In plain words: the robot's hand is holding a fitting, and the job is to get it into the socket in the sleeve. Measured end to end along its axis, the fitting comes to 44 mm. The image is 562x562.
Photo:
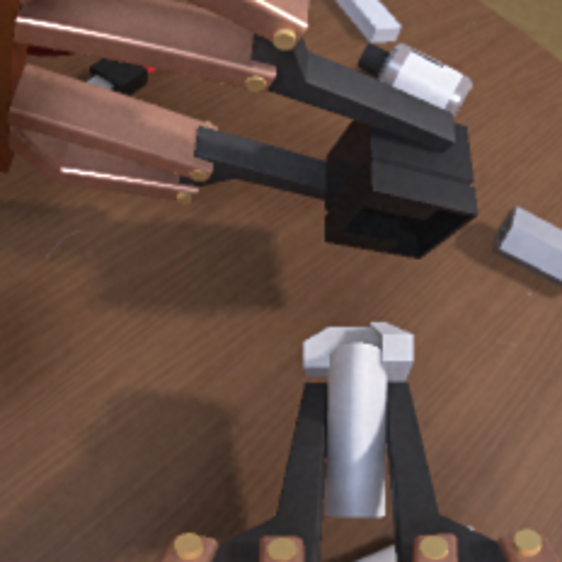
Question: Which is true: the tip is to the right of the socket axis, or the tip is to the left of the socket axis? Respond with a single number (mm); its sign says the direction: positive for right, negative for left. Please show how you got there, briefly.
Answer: Tip at (357, 330), socket at (399, 229)
Gap along the axis ≈ 29.5 mm
Pushed straight in, it lands at (356, 221)
Its miss has a component of 42.8 px left
Scale that way ≈ 3.79 px/mm
Offset = 42.8 / 3.79 = 11.3 mm
Final answer: -11.3
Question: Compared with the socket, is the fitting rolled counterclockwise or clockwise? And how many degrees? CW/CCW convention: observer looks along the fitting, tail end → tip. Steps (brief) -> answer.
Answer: Across its tip, its midline runs from (330, 329) to (384, 330)
Matched to the socket, that would run from (332, 326) to (381, 333)
So it's rolled about 25° counterclockwise
Final answer: counterclockwise, 25 deg
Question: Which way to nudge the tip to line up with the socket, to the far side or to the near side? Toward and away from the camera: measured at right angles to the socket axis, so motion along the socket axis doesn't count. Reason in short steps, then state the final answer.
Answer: Tip at (357, 330), socket at (399, 229)
Gap along the axis ≈ 29.5 mm
Pushed straight in, it lands at (356, 221)
Its miss has a component of 9.2 px to the near side
Scale that way ≈ 1.74 px/mm
Offset = 9.2 / 1.74 = 5.3 mm
Final answer: far side
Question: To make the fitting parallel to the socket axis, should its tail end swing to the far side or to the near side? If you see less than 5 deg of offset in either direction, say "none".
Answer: none
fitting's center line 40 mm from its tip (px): (355, 498)
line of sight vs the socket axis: 63 deg
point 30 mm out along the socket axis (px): (404, 337)
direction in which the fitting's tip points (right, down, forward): [0.02, -0.93, 0.38]
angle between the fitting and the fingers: 47 deg
